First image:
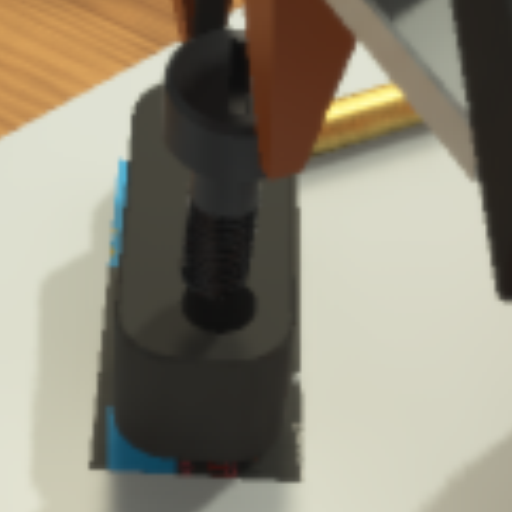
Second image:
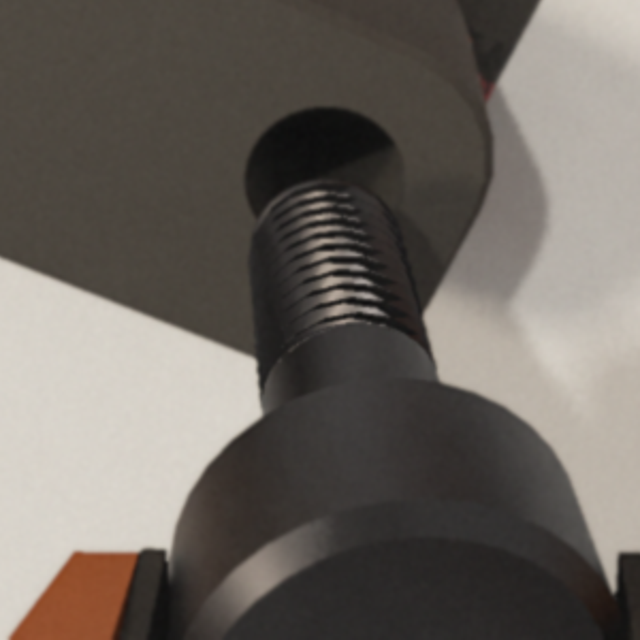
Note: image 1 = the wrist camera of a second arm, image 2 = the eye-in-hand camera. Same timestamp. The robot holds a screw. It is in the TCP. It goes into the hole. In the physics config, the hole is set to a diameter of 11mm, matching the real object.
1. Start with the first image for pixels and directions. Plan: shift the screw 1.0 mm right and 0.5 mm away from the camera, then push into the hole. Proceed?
Not yet. Tilt the screw's tail end 2° left and 4° away from the camera, pivoting on its tip. Then make that move, and guide it straight in.
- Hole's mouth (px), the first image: (218, 304)
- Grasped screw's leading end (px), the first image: (213, 273)
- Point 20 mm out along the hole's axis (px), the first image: (226, 207)
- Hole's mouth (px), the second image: (325, 181)
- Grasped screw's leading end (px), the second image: (325, 244)
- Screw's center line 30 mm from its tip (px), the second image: (376, 546)
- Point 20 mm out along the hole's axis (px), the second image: (324, 333)
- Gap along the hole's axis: 7.1 mm
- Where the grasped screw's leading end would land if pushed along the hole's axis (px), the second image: (325, 196)
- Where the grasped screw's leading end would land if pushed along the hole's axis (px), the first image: (211, 306)
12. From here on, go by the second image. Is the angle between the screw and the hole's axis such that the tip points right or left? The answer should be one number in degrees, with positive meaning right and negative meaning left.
-5
